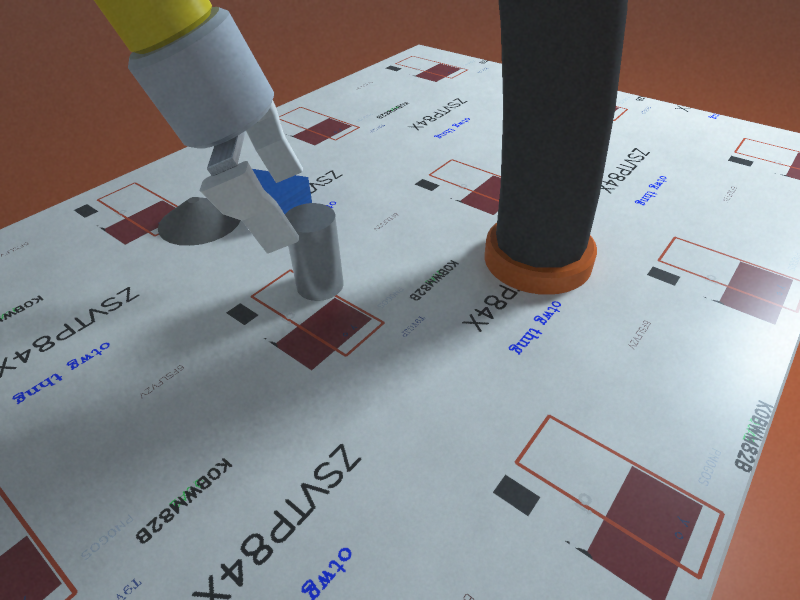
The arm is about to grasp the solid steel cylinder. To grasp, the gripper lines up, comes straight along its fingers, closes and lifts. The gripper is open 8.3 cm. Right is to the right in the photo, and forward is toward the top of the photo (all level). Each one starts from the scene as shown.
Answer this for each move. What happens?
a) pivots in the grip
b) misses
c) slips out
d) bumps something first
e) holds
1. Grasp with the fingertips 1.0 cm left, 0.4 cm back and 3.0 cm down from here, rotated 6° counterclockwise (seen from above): c
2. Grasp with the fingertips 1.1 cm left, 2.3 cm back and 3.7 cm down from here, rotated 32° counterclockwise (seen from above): b
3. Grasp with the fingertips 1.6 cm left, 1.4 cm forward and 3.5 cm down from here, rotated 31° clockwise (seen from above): b
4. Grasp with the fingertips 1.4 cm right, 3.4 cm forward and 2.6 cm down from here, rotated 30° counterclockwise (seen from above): d
